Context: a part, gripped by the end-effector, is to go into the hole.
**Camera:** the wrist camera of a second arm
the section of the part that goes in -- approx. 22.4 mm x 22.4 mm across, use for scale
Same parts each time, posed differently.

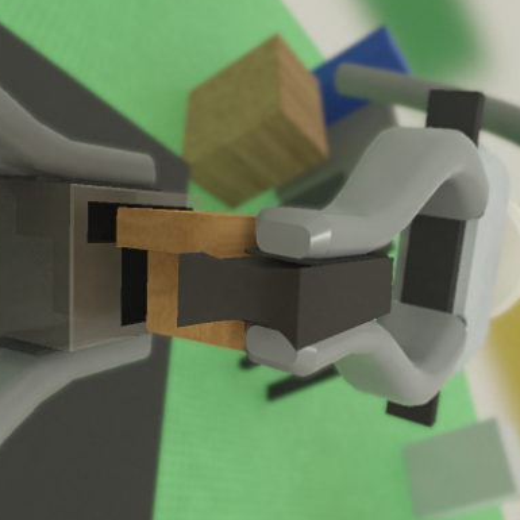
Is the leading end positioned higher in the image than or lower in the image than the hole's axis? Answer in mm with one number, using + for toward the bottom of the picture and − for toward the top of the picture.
0
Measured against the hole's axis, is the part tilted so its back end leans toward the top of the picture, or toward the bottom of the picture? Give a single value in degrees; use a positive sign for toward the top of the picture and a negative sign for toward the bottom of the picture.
0
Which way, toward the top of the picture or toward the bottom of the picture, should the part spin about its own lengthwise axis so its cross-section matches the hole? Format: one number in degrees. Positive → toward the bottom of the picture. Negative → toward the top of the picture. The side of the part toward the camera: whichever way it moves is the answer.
0
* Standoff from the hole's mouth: 6 mm

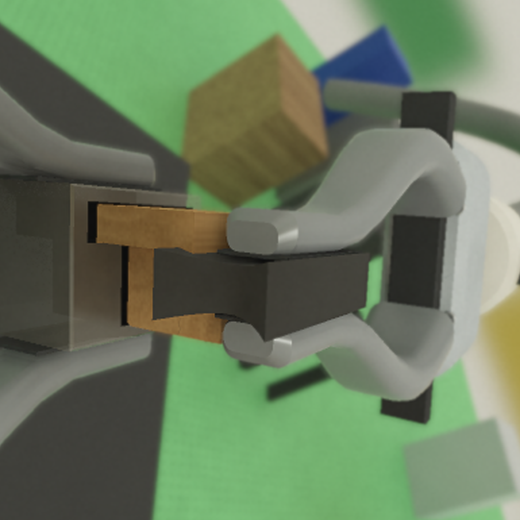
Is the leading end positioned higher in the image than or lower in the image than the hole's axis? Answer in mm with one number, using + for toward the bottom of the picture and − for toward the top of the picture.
0
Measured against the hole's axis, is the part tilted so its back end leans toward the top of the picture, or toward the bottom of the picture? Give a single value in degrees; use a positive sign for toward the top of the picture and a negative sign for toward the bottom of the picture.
0
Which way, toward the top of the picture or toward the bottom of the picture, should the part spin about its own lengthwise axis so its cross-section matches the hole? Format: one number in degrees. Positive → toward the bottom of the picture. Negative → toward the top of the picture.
0
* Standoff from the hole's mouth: 1 mm

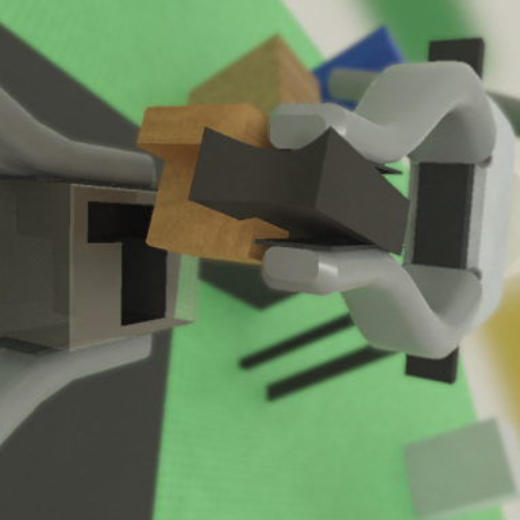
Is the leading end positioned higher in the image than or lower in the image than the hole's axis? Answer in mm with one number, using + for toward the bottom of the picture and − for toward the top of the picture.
-14
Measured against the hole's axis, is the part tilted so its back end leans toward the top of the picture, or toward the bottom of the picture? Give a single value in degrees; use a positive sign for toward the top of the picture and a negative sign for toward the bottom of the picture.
0
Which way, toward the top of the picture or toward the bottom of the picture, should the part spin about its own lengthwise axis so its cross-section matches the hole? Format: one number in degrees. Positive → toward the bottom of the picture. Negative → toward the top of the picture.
14
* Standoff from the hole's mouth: 8 mm

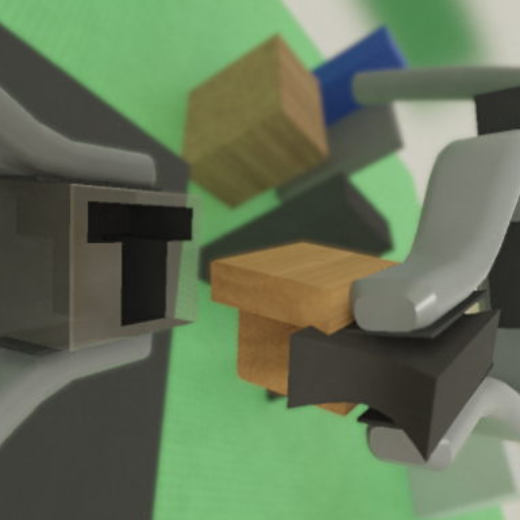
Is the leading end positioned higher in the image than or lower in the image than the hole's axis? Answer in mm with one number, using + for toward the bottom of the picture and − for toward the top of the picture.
5
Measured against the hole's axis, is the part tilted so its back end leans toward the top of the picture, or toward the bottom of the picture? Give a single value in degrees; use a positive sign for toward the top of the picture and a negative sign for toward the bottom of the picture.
-5
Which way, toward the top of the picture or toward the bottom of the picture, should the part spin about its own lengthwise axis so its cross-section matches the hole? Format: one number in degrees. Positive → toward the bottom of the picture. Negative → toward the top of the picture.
-6
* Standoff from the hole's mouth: 26 mm

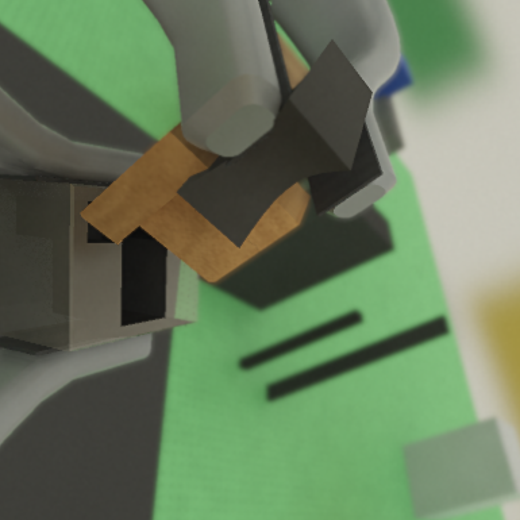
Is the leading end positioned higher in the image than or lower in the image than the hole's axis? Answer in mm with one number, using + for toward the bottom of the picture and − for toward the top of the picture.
-7
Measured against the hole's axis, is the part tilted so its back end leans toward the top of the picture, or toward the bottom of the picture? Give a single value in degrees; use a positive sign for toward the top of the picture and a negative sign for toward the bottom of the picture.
33
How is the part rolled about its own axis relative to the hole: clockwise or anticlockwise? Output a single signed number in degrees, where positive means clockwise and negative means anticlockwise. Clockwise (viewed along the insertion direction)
-38
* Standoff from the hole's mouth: 11 mm

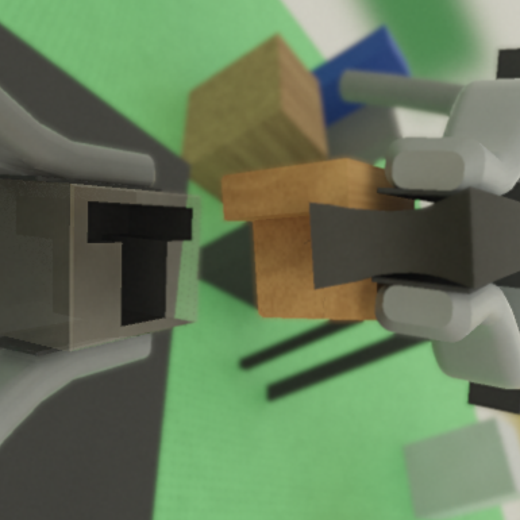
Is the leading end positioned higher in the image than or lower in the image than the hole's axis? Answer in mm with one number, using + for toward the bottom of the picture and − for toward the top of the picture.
-6
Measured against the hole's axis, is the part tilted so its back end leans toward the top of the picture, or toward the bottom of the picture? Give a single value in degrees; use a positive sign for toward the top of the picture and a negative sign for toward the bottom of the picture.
7
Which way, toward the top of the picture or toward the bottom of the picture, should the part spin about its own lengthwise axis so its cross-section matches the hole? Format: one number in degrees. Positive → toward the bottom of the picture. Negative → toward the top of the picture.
0
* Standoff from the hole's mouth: 30 mm

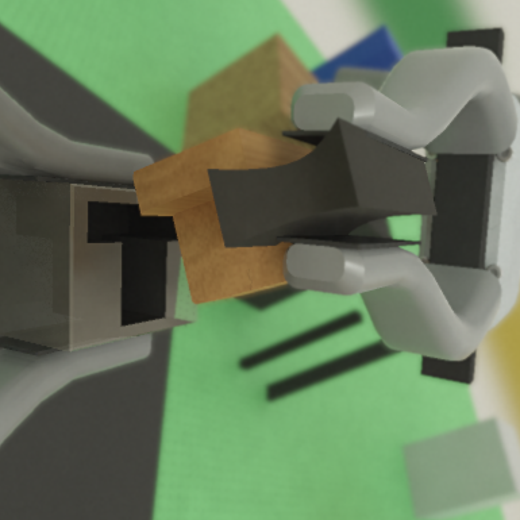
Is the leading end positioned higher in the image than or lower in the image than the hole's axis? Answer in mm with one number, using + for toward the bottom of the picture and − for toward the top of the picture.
-5
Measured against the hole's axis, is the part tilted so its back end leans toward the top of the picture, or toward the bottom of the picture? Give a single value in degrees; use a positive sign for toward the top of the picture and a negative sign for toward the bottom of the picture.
19
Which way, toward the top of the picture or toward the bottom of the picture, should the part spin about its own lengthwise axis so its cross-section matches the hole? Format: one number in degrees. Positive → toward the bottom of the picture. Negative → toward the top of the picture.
0
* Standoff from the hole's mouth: 15 mm
